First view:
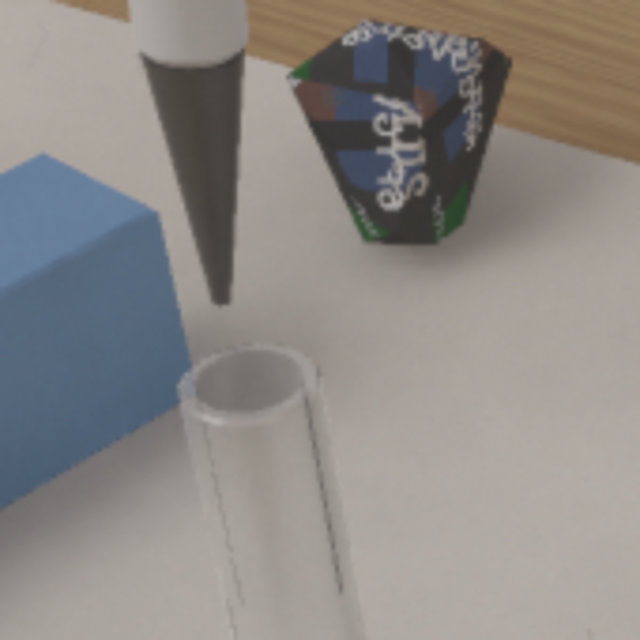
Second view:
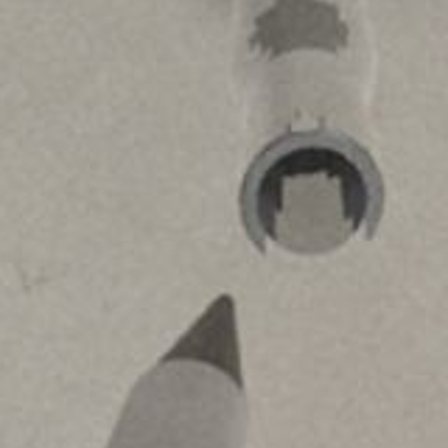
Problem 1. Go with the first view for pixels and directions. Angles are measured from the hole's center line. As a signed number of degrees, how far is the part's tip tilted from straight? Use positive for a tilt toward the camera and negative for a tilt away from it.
+3°
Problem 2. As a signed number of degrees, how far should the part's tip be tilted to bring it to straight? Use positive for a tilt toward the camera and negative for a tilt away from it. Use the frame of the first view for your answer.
-3°
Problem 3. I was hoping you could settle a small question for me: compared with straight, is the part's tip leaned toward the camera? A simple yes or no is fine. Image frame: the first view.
Yes
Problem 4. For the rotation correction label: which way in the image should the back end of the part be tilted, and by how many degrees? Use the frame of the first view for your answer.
Left, 4°
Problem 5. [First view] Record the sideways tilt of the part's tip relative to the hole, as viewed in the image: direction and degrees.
Left, 4°
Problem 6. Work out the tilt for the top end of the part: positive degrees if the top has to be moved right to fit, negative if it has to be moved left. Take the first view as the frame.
-4°
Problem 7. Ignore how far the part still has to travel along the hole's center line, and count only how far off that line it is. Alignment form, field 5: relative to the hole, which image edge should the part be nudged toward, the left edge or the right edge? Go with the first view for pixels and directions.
Right edge
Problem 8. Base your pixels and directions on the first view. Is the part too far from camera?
Yes
